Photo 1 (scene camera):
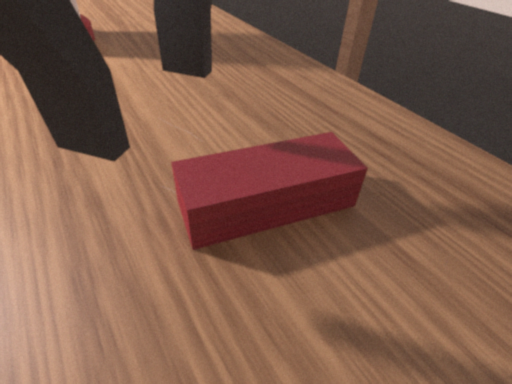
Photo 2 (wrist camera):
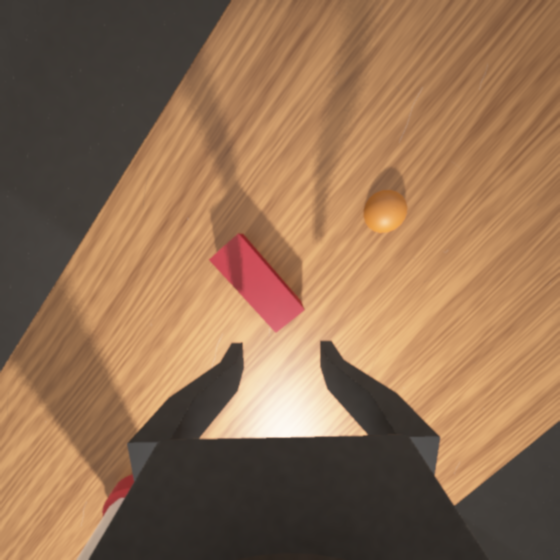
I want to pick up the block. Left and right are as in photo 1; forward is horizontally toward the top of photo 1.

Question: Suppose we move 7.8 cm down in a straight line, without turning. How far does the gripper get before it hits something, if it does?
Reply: About 6.3 cm
